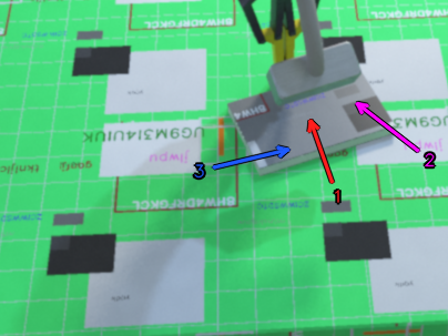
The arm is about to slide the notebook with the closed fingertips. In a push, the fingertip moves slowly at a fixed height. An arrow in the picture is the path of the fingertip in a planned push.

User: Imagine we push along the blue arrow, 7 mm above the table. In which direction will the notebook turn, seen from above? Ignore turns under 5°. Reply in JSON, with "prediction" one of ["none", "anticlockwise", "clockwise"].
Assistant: {"prediction": "anticlockwise"}
